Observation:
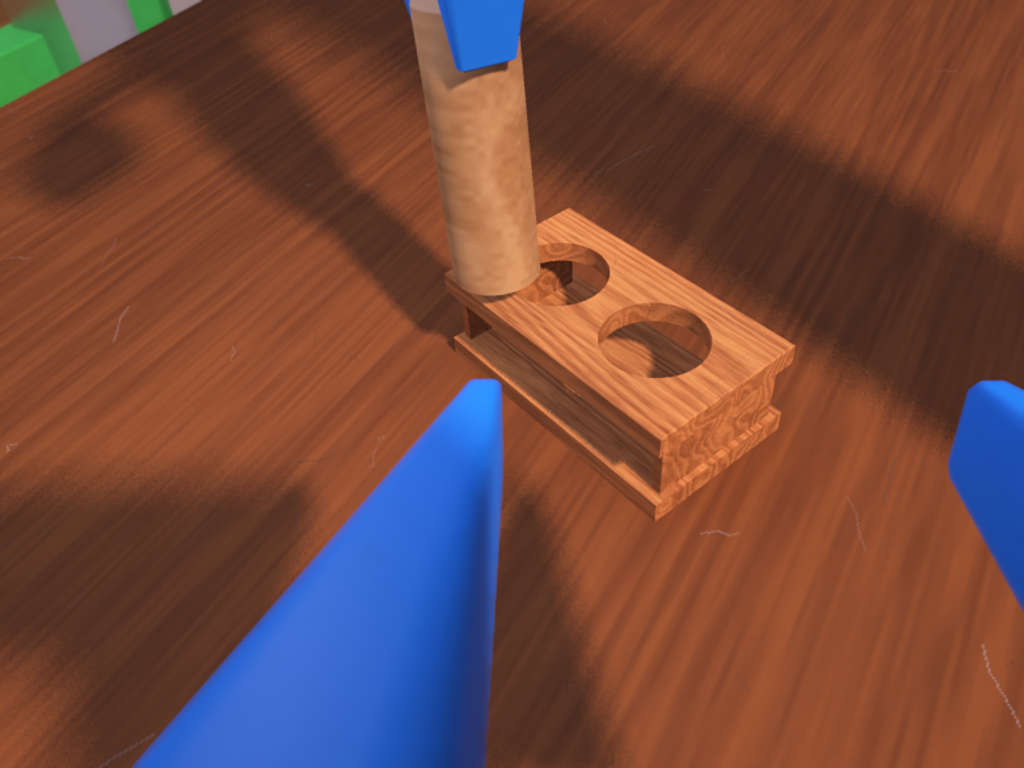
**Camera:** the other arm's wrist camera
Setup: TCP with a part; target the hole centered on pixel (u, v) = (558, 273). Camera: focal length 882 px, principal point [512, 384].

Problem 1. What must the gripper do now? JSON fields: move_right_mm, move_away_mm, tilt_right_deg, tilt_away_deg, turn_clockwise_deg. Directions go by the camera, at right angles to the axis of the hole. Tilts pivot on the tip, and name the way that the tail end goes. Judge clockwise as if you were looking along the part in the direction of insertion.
{"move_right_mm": 18.4, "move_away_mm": 5.1, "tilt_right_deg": 1, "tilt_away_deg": -5, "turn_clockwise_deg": 0}
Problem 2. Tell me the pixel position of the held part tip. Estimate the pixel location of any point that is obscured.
[496, 271]
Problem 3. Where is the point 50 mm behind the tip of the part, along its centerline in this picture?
[476, 108]
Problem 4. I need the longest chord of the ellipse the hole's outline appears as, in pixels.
103 px
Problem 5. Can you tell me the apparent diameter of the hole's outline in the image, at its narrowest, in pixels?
63 px
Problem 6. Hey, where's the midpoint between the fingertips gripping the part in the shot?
[464, 50]
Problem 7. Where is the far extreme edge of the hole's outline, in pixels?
[555, 242]
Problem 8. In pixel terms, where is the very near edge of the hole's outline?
[561, 305]
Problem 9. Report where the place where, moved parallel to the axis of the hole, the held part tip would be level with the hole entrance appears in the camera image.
[498, 287]
